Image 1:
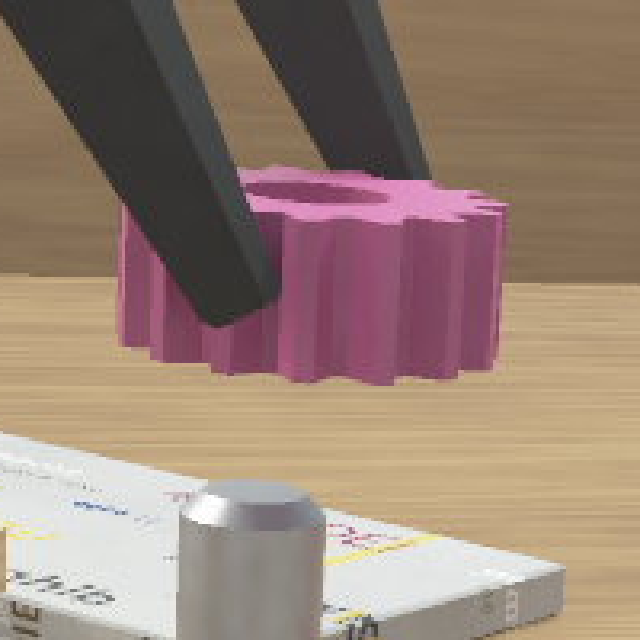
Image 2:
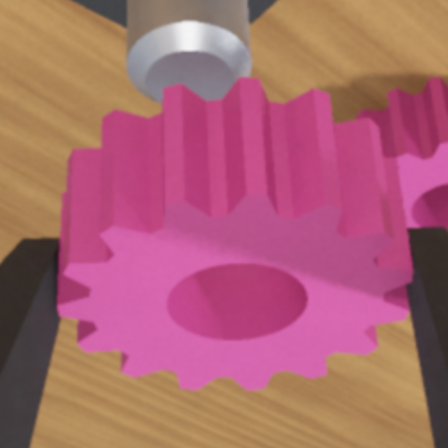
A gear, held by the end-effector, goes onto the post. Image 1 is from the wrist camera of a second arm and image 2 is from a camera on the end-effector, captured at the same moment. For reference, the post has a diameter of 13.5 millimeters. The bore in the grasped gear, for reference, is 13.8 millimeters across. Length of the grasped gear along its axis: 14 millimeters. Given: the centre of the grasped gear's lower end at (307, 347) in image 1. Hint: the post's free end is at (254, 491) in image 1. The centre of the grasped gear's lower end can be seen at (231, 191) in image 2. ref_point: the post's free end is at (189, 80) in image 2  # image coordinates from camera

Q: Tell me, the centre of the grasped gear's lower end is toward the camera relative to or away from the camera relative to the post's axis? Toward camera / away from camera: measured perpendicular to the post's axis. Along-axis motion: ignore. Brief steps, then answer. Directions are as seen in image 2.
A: Image 2: leading end at (231, 191), post at (189, 80)
Image 1: leading end at (307, 347), post at (254, 491)
Let g be the gap along the axis, d the offset away from image 2's camera, and s the offset to the right in image 2
s ≈ 3.9 mm
In image 2 it looks 11.5 mm out along the axis: 0.74 g + 0.68 d - 0.01 s = 11.5
In image 1 it looks 13.2 mm out along the axis: 0.98 g - 0.1 d + 0.2 s = 13.2
Solving: g = 13.0 mm, d = 2.9 mm
Final answer: away
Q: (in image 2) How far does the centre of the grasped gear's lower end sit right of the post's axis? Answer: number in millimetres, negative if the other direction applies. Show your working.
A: Leading end at (231, 191), post at (189, 80)
Gap along the axis ≈ 13.0 mm
Pushed straight on, it lands at (226, 97)
Its miss has a component of 36.1 px right
Scale that way ≈ 9.26 px/mm
Offset = 36.1 / 9.26 = 3.9 mm
Final answer: 3.9
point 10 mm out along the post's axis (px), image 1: (258, 382)
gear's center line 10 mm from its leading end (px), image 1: (312, 235)
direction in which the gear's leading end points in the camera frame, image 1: [-0.08, 0.94, 0.34]
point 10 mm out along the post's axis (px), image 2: (191, 152)
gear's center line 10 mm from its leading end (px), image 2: (235, 271)
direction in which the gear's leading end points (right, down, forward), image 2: [-0.06, -0.81, 0.59]
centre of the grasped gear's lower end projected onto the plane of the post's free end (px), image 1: (301, 488)
